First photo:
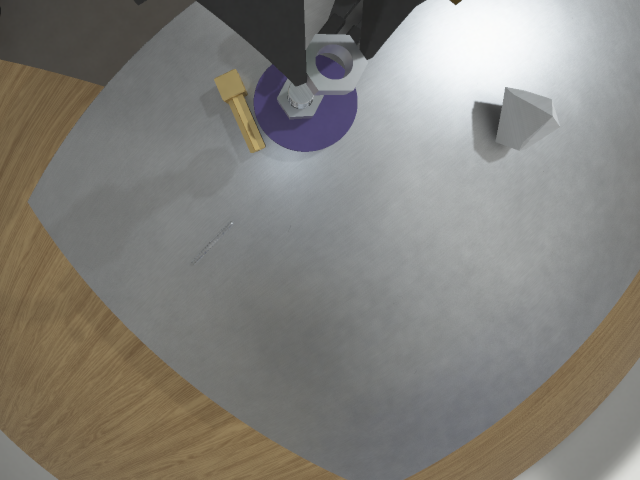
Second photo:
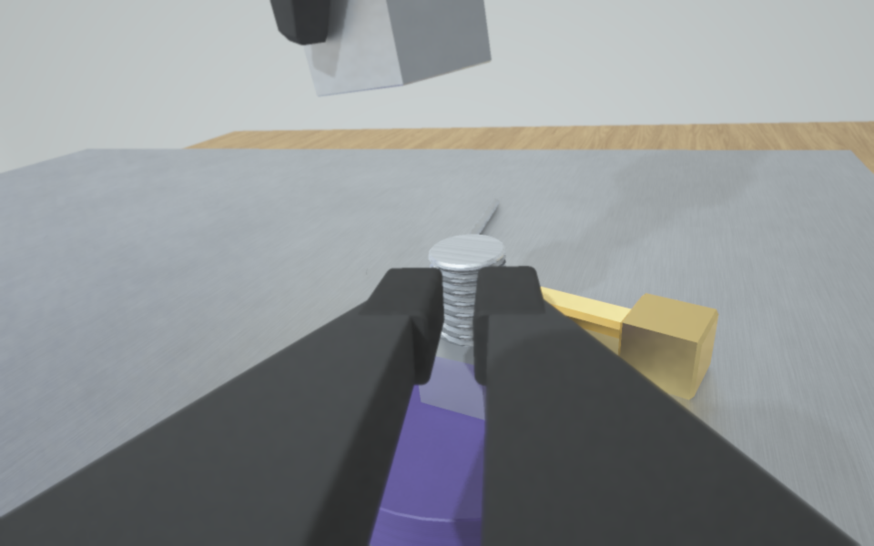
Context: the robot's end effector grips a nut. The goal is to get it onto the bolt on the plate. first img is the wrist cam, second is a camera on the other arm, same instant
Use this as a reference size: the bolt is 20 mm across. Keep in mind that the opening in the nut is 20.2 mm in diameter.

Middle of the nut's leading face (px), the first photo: (328, 68)
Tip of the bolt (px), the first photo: (301, 90)
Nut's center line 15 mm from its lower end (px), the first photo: (333, 62)
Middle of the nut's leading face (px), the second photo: (404, 74)
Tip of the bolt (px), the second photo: (466, 248)
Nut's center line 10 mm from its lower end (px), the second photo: (393, 18)
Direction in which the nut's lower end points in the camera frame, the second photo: [0.18, 0.88, 0.44]
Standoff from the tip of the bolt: 43.2 mm
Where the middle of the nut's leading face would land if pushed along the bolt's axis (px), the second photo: (428, 270)
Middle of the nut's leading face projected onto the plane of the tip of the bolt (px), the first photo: (320, 85)
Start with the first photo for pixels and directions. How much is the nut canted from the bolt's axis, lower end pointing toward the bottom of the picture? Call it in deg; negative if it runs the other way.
-2.4
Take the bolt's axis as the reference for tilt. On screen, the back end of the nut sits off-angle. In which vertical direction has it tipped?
Down
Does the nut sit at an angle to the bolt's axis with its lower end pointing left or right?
Left
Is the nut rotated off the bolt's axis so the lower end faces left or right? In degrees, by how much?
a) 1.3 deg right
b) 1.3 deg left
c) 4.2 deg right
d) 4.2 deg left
d
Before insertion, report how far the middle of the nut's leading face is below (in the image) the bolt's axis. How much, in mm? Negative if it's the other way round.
-4.7
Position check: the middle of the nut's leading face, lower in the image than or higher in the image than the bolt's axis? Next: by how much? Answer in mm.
Higher, 4.7 mm
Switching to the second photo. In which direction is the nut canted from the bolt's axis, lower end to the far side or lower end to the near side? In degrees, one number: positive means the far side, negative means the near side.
-0.2
